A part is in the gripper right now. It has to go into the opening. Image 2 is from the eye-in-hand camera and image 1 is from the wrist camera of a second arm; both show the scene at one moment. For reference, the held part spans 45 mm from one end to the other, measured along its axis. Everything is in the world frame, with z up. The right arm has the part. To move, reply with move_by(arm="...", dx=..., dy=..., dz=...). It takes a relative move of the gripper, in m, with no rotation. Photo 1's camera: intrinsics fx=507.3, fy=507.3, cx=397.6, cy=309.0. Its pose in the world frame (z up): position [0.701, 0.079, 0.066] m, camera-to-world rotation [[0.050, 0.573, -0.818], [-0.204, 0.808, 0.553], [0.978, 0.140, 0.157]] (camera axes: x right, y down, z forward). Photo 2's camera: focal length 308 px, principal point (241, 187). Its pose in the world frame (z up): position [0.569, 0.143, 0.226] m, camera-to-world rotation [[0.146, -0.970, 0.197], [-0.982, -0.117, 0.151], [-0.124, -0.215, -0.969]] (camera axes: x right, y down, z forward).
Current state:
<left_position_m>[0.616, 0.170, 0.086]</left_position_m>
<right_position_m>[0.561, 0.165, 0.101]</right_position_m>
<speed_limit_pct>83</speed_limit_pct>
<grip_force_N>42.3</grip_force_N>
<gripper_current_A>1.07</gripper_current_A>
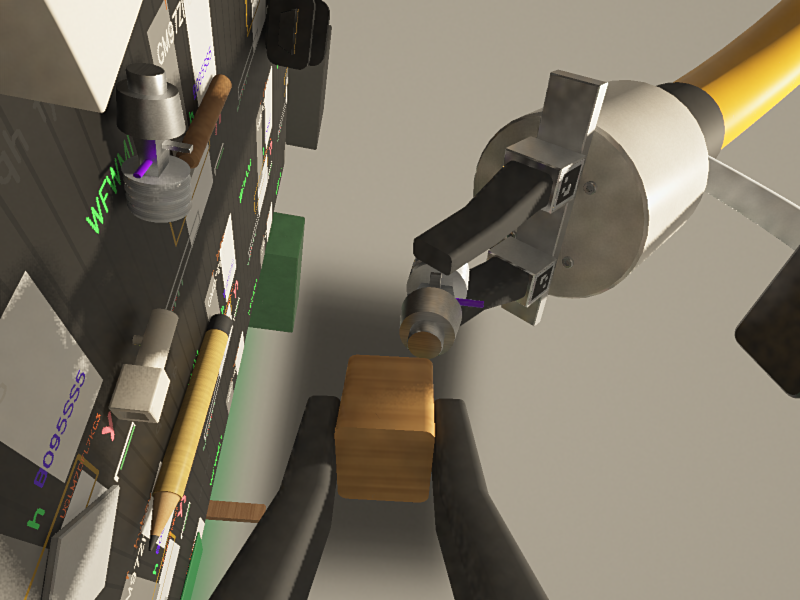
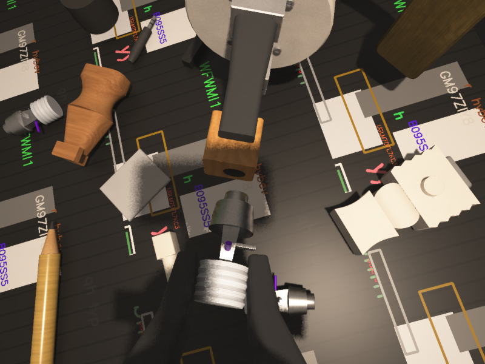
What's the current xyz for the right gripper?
[0.561, 0.165, 0.101]
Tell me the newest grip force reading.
42.3 N
